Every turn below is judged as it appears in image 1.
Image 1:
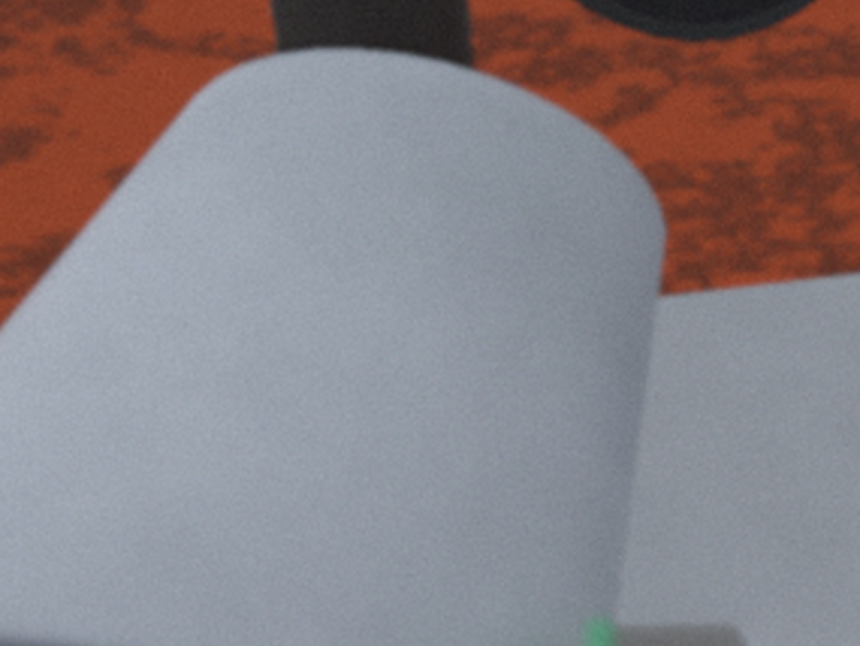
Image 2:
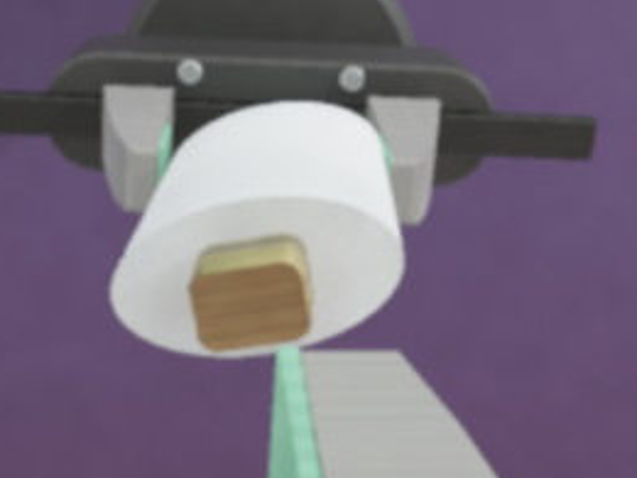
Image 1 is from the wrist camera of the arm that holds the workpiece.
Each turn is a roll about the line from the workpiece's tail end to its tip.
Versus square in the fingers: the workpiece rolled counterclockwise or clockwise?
Clockwise

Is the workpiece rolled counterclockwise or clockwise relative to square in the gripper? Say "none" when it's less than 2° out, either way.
Clockwise
